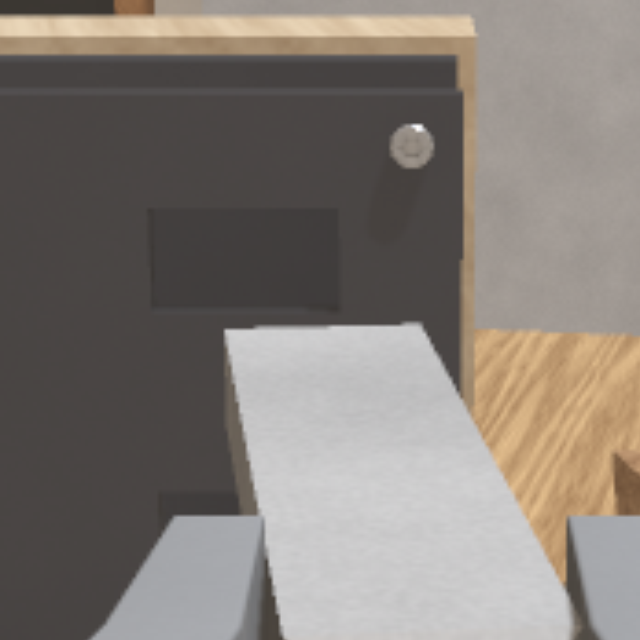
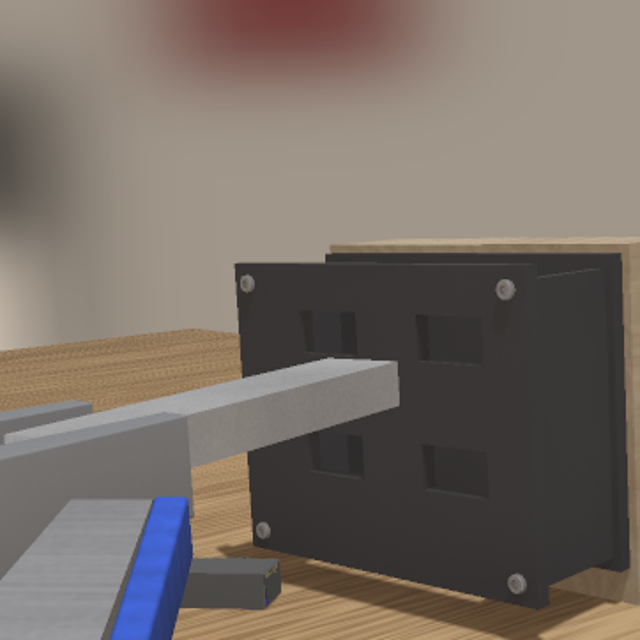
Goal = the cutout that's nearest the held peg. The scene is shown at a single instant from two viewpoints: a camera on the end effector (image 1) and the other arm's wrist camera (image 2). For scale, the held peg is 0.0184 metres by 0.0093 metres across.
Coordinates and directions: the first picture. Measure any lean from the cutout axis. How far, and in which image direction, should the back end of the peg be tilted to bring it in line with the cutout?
7° to the left
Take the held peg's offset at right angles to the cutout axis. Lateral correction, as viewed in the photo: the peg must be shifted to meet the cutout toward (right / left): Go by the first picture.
Left
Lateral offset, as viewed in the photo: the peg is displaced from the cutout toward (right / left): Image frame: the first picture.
Right
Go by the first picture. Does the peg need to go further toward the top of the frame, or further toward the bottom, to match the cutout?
Further toward the top
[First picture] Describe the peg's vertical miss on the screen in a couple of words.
Too far down
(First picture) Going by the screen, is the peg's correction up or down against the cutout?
The correction is up on the screen.
